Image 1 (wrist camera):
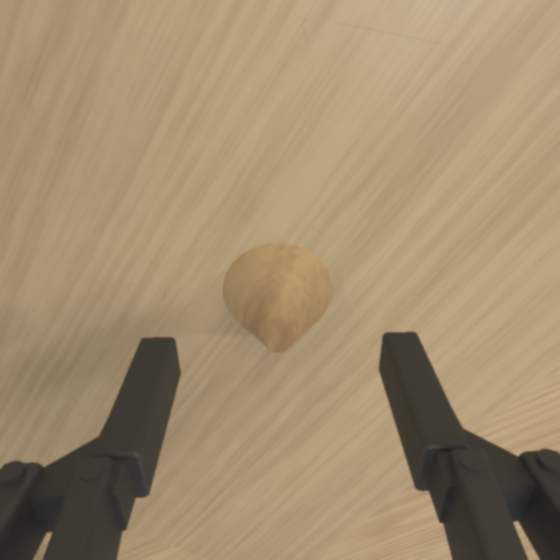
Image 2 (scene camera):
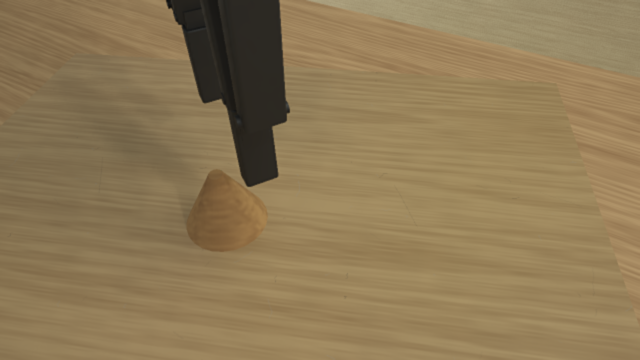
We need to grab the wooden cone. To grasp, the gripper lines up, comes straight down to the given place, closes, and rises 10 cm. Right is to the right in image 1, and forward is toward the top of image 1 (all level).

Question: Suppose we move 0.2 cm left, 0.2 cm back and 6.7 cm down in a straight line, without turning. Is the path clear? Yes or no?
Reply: No
